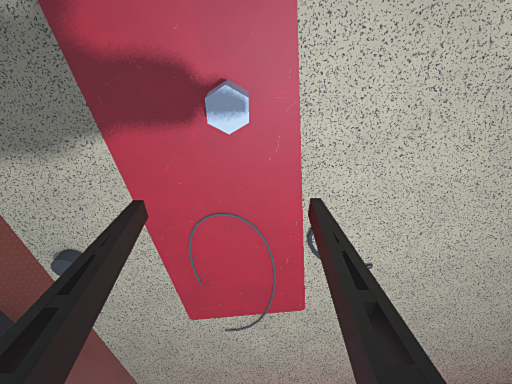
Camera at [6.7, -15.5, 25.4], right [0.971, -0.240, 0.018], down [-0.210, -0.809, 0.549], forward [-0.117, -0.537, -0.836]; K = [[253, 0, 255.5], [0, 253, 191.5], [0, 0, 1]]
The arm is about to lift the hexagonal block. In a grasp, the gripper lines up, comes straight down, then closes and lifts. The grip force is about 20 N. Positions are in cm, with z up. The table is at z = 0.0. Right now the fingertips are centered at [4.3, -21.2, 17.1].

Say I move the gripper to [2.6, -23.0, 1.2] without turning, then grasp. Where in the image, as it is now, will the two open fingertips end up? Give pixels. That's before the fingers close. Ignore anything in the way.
[195, 127] and [263, 127]

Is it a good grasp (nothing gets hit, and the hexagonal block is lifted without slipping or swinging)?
No
